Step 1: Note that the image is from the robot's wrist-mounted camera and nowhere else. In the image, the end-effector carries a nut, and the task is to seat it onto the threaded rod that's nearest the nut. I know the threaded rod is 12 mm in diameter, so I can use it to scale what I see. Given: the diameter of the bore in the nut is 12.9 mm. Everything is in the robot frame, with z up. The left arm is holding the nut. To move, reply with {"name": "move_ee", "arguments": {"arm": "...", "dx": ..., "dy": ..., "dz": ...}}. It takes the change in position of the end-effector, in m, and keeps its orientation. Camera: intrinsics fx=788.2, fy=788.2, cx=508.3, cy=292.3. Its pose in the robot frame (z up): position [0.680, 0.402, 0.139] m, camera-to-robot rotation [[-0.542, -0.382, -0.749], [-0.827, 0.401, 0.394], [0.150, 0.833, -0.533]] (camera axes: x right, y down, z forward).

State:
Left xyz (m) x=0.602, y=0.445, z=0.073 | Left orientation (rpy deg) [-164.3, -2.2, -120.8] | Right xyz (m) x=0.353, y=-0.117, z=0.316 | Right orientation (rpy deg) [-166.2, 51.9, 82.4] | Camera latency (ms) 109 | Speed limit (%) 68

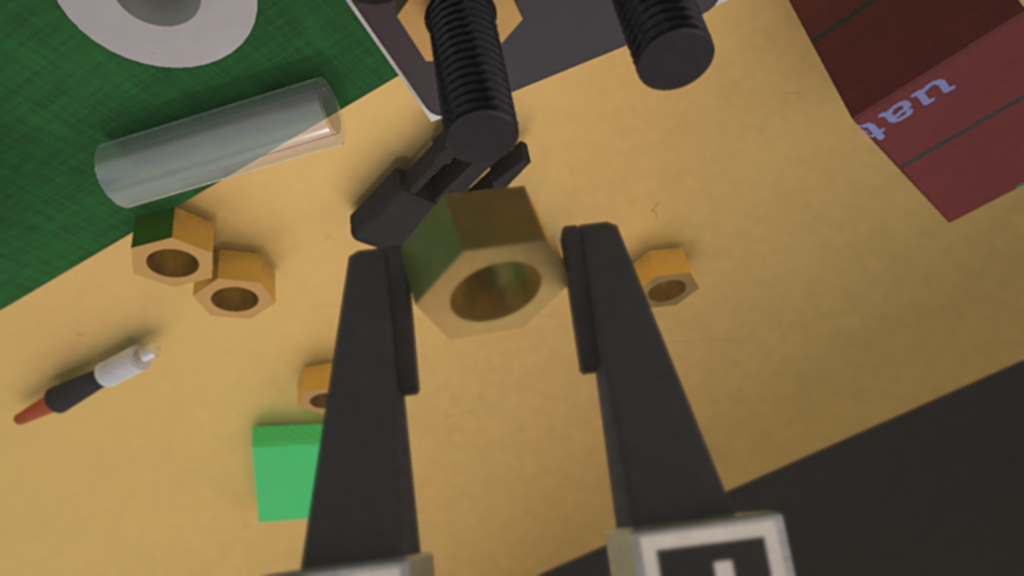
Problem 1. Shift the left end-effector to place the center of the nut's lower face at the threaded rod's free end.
{"name": "move_ee", "arguments": {"arm": "left", "dx": -0.002, "dy": -0.003, "dz": -0.019}}

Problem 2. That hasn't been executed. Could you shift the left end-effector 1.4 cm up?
{"name": "move_ee", "arguments": {"arm": "left", "dx": 0.000, "dy": 0.000, "dz": 0.014}}
